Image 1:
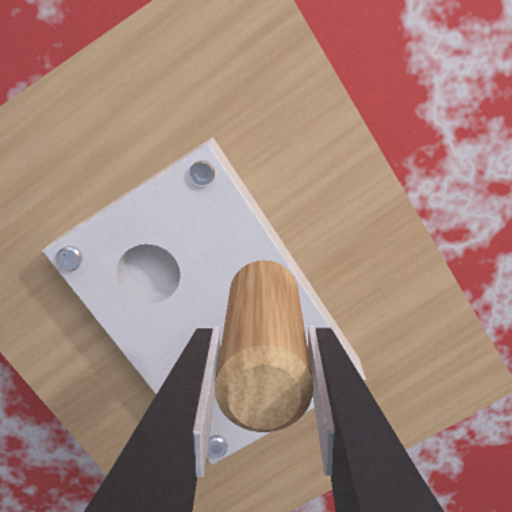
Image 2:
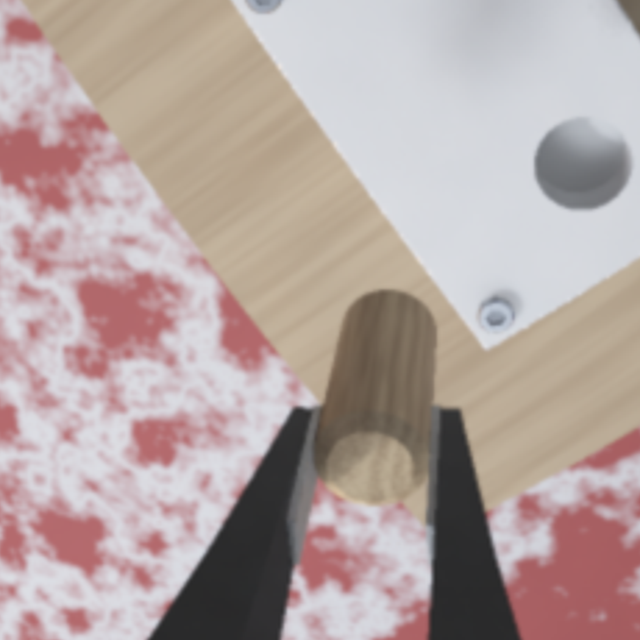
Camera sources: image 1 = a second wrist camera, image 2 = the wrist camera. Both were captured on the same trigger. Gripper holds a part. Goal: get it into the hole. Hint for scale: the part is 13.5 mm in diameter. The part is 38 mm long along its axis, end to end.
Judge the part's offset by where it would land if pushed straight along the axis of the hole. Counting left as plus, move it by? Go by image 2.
-31.5 mm
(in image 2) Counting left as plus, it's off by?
31.5 mm
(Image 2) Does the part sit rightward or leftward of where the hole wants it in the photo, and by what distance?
Leftward, 31.5 mm
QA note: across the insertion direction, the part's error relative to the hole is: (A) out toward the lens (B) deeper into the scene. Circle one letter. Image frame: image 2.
B
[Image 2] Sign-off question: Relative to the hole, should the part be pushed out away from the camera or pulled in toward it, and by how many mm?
In toward the camera, 9.9 mm
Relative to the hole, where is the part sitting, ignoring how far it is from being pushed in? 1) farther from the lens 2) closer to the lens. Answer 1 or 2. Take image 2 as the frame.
1
